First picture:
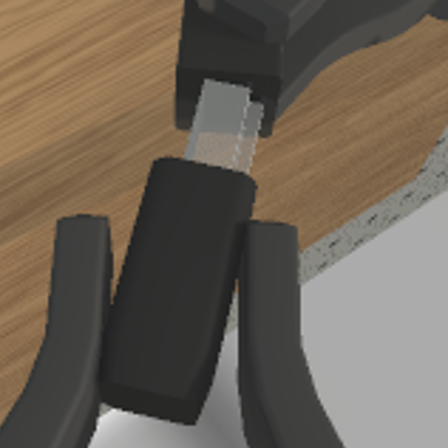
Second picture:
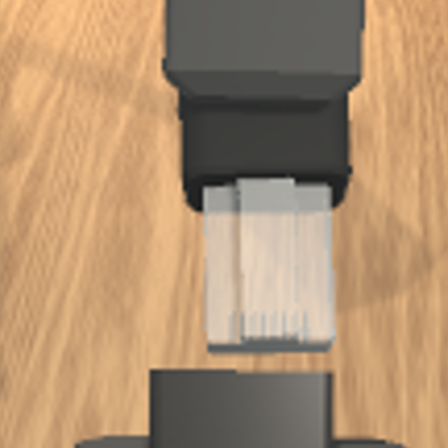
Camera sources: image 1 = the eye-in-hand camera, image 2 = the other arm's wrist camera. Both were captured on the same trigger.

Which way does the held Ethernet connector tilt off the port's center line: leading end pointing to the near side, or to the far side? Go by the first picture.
near side
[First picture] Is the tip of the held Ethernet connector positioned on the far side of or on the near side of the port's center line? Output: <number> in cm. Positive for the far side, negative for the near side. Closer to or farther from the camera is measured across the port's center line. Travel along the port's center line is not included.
-0.26
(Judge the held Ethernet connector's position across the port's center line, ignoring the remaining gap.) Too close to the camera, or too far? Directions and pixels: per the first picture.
Too close.
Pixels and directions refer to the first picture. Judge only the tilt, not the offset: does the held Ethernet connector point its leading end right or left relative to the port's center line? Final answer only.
right
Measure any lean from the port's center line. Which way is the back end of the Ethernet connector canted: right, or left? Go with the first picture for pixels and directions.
It's canted left.
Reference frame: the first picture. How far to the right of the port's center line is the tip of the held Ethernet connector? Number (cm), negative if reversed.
0.00
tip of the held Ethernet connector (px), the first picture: [225, 105]
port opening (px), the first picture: [225, 104]
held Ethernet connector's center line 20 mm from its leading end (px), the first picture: [196, 220]
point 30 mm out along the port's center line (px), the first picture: [212, 280]
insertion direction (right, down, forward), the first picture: [0.09, -0.94, 0.34]
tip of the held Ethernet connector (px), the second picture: [270, 348]
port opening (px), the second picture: [242, 370]
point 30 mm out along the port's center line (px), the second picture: [245, 56]
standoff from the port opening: 0.21 cm
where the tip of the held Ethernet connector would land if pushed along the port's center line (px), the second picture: [270, 371]
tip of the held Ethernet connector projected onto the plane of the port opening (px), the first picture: [226, 94]
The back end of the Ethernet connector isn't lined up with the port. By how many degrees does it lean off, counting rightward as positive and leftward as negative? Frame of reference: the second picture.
-2.1°
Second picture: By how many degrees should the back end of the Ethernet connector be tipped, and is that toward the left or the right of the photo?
2.1°, toward the right.
